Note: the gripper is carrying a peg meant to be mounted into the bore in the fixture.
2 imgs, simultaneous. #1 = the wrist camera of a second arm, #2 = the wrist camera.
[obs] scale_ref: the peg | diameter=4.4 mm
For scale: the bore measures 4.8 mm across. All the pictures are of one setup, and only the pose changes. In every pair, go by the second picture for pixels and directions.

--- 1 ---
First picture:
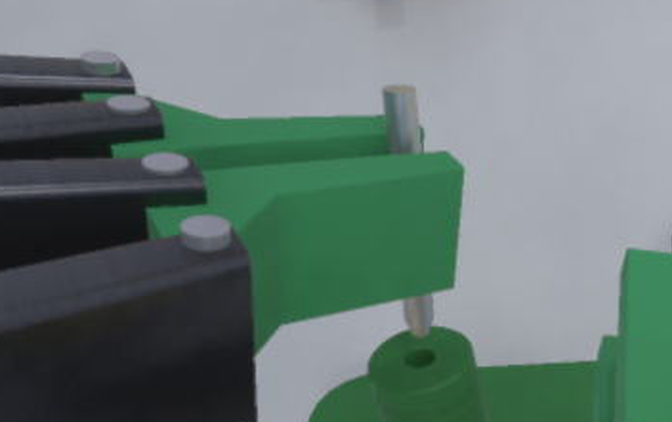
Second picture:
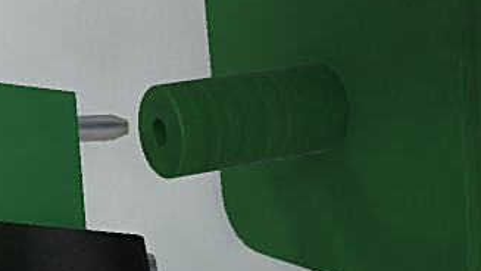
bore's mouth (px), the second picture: (158, 132)
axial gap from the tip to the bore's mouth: 7.3 mm

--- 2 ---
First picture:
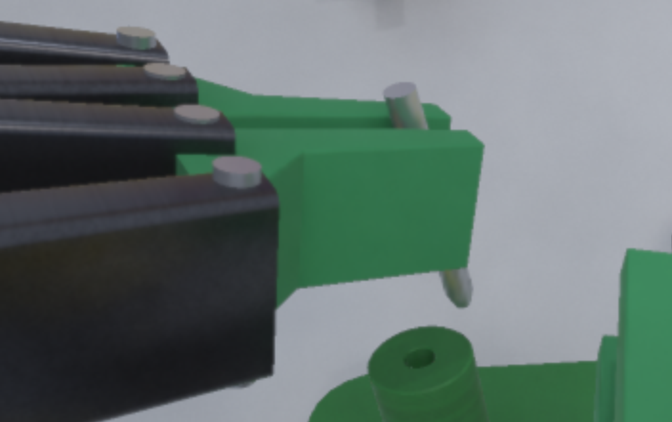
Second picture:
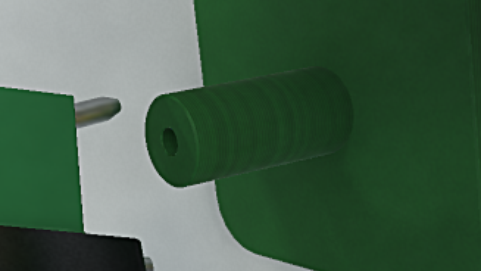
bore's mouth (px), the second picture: (169, 141)
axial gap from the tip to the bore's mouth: 6.4 mm

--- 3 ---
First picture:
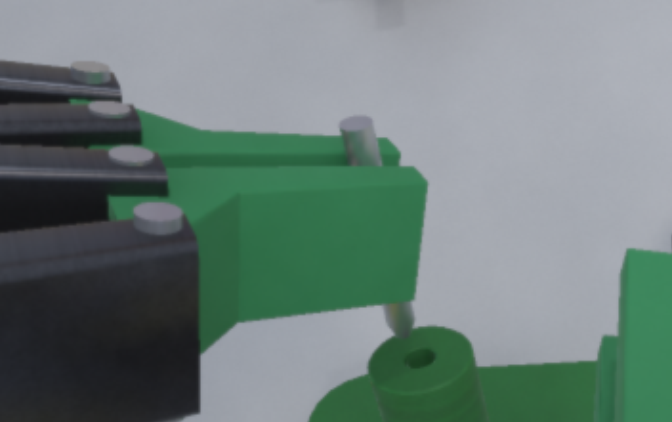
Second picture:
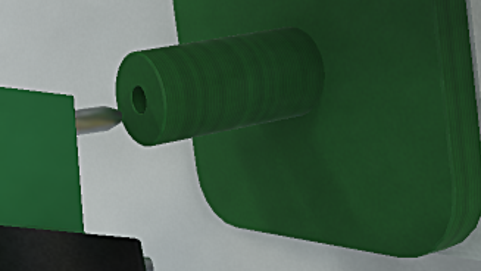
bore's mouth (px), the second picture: (138, 100)
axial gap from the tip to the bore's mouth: 2.7 mm

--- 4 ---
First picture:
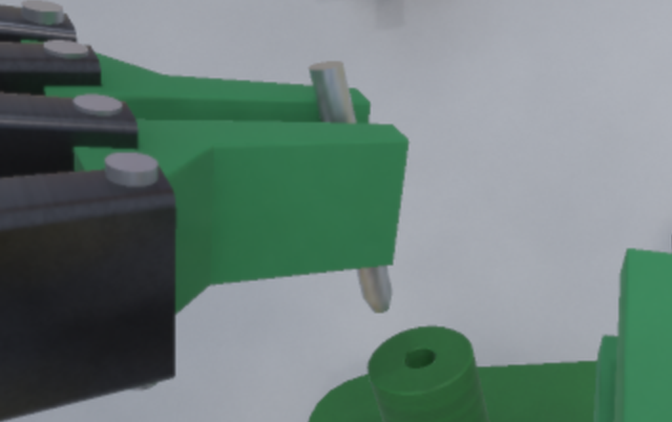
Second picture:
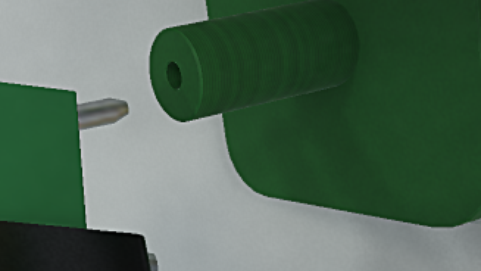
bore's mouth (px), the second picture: (172, 75)
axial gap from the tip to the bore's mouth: 10.2 mm

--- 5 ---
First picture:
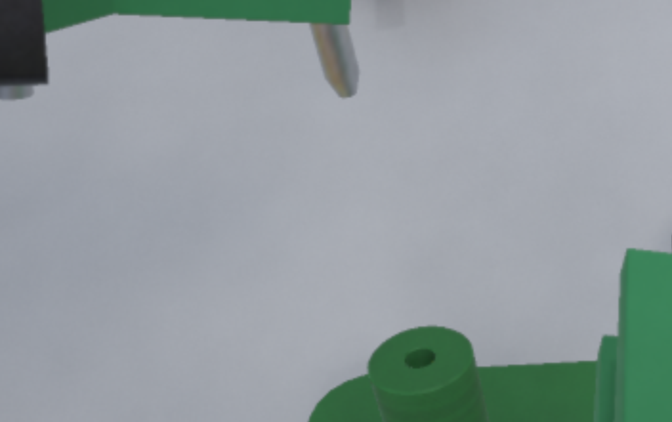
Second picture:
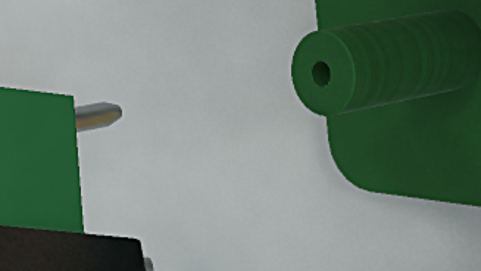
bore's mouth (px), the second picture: (320, 74)
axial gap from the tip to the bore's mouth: 43.4 mm

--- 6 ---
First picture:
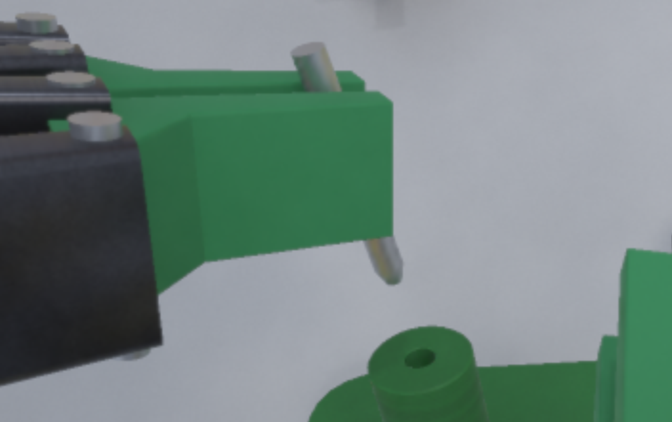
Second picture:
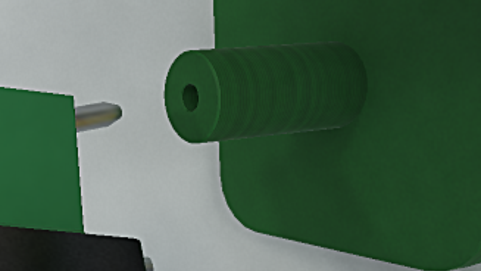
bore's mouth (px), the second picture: (189, 97)
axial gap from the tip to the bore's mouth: 12.9 mm
